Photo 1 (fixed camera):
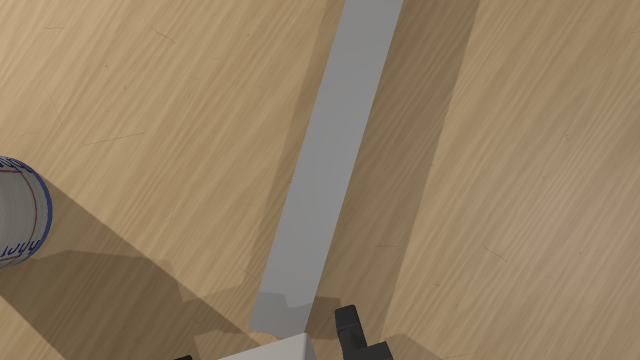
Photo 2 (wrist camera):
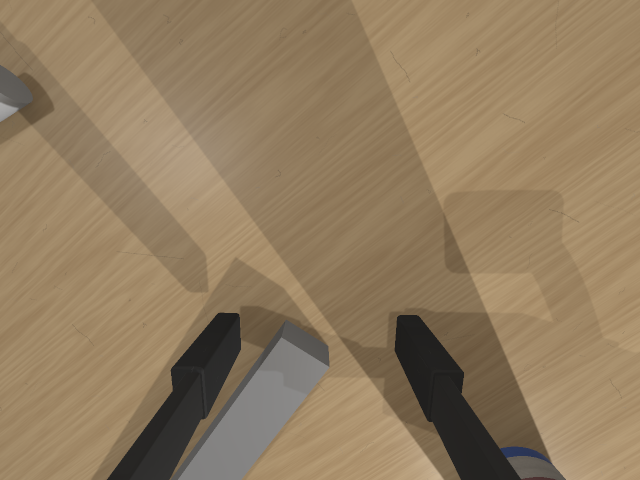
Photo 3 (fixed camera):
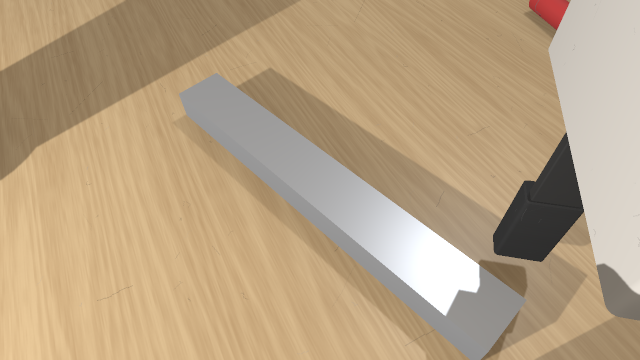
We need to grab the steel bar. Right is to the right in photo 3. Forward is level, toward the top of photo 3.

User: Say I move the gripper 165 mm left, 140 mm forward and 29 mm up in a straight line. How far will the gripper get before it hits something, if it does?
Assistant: All the way
